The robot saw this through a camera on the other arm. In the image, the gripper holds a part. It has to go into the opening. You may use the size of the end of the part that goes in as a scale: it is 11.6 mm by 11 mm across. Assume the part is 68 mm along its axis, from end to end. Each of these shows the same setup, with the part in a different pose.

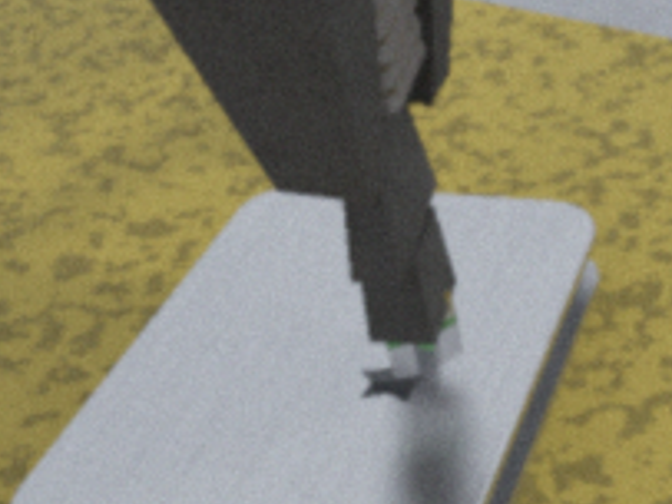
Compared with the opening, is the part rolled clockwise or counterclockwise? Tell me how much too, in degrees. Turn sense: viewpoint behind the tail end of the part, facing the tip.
counterclockwise, 3 degrees
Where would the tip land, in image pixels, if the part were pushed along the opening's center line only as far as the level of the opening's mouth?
[427, 376]
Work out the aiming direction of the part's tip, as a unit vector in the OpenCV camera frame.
[0.07, 0.70, 0.71]

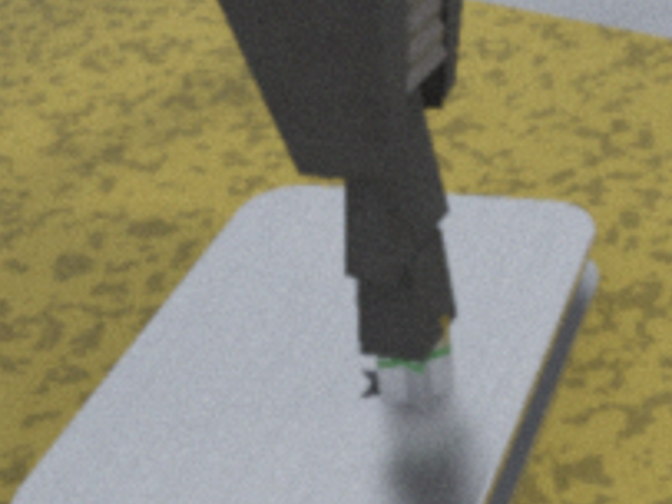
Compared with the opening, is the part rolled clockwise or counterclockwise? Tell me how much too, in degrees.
clockwise, 4 degrees
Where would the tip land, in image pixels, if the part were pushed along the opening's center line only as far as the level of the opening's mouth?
[416, 394]
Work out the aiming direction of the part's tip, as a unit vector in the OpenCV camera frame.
[0.02, 0.84, 0.54]

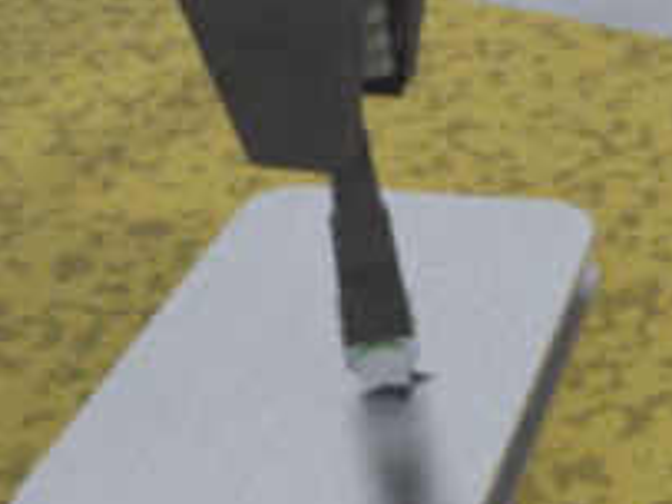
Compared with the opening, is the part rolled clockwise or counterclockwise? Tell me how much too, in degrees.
counterclockwise, 24 degrees
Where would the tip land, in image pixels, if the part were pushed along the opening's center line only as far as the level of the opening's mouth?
[386, 385]
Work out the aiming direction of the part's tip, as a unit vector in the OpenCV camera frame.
[0.04, 0.81, 0.59]

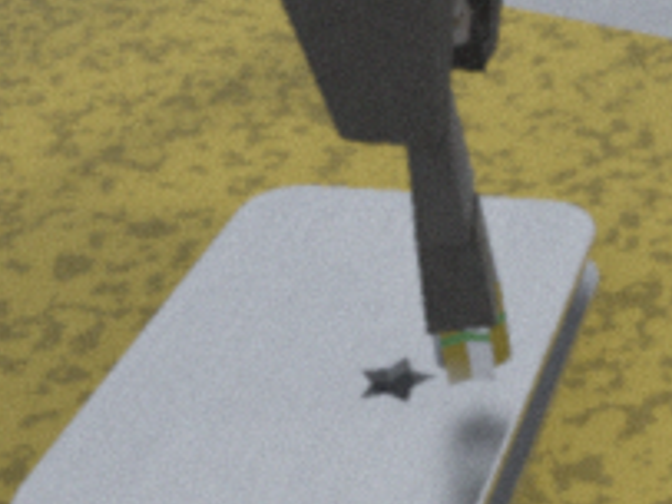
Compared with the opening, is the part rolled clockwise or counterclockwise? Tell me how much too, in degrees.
counterclockwise, 14 degrees
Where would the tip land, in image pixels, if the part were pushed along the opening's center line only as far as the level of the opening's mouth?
[478, 399]
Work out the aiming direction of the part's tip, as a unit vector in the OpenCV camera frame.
[0.10, 0.86, 0.50]
